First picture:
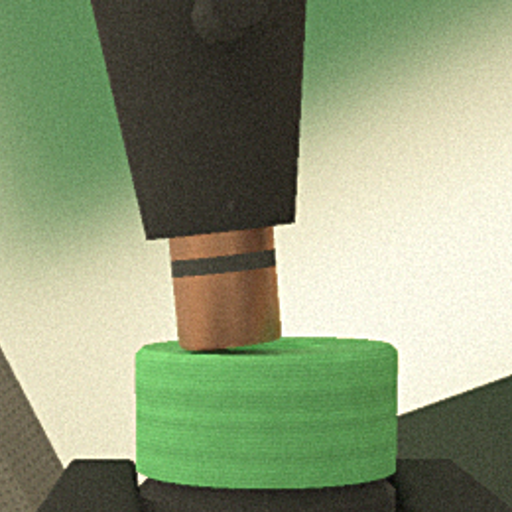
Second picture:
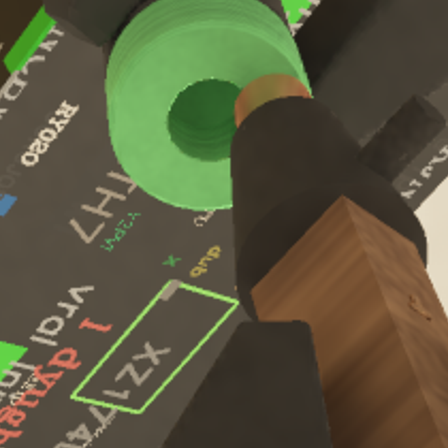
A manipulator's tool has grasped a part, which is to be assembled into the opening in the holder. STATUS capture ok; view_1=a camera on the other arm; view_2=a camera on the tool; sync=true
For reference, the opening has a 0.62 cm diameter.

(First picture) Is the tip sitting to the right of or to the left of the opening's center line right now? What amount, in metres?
0.0019 m left
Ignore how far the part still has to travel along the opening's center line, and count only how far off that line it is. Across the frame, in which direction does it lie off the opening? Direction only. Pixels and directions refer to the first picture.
left
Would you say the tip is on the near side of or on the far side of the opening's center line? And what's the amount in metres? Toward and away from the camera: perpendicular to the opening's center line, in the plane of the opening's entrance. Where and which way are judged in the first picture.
0.0039 m to the near side
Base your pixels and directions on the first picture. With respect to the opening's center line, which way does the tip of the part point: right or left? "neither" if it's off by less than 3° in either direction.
Right
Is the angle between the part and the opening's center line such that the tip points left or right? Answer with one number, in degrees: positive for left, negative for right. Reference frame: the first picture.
-5
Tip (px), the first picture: (230, 343)
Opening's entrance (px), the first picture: (265, 345)
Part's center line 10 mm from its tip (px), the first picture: (213, 151)
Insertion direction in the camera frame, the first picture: [0.02, 0.98, 0.19]
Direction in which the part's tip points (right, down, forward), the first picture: [0.11, 0.98, 0.18]
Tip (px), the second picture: (272, 107)
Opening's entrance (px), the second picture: (211, 121)
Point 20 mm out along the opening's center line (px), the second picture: (238, 258)
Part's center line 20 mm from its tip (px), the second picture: (329, 262)
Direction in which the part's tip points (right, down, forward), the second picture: [-0.08, -0.62, 0.78]
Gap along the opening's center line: 0.0004 m
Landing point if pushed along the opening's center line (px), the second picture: (271, 105)
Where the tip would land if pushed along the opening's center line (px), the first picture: (230, 351)
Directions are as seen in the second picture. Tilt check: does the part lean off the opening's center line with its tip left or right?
Left
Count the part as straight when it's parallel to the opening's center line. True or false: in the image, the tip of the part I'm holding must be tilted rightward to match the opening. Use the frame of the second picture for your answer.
True
